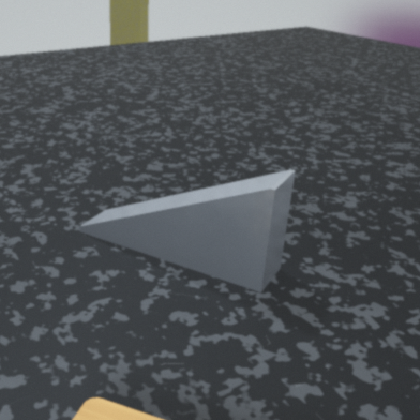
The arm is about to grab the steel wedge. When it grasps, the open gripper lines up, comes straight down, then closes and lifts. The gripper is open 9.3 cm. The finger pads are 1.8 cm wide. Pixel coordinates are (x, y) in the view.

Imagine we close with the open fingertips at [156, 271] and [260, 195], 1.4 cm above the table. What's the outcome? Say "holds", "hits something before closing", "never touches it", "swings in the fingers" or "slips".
holds
